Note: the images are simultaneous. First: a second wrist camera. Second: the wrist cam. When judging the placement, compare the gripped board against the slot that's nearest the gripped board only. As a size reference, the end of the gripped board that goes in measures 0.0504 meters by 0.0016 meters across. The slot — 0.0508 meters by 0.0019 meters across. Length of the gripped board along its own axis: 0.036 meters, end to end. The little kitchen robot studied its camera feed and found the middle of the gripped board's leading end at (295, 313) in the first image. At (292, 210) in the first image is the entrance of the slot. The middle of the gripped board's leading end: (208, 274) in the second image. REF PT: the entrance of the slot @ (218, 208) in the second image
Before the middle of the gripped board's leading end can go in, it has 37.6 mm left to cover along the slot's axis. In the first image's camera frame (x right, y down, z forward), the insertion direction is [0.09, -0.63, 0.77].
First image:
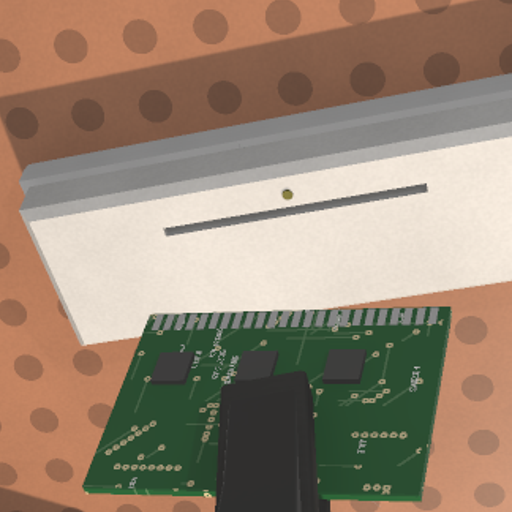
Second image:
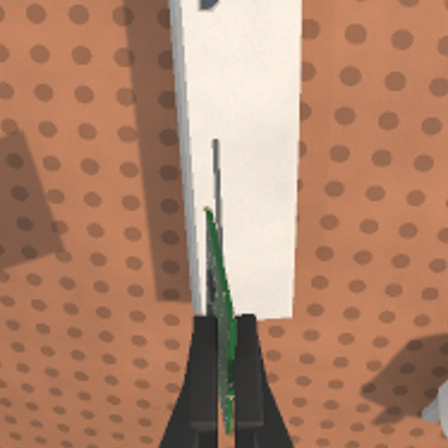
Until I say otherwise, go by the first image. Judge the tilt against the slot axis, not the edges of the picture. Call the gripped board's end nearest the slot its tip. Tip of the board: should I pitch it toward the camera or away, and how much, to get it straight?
Away, 8°
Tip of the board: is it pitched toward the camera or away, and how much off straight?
Toward, 8°
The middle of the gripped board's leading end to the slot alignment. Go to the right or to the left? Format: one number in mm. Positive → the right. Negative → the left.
-2.7
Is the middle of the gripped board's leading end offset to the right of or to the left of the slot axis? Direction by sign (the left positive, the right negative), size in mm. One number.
-2.7
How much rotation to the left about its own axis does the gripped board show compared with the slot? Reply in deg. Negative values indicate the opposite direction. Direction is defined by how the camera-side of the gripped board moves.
-1
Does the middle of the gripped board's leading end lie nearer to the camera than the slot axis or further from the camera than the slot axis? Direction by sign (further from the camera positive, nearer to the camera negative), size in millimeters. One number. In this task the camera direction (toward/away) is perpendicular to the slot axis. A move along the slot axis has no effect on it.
-6.2
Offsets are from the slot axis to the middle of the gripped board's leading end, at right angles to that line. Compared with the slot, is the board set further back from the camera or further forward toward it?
Further forward
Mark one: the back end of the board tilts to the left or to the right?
left
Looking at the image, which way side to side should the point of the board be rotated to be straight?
Left
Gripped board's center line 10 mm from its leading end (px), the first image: (282, 358)
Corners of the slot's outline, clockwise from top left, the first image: (164, 228), (424, 183), (426, 192), (167, 236)
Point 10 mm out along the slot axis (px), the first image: (288, 241)
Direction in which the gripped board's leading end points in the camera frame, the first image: [0.22, -0.71, 0.67]
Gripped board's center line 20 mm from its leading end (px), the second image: (220, 332)
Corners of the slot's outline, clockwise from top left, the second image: (212, 140), (218, 140), (223, 268), (218, 268)
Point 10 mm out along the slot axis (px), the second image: (220, 226)
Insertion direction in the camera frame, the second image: [-0.07, -0.65, 0.76]
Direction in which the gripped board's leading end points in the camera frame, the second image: [-0.15, -0.75, 0.65]
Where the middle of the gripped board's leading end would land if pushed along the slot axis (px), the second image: (202, 197)
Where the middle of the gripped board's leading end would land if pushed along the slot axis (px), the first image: (310, 184)
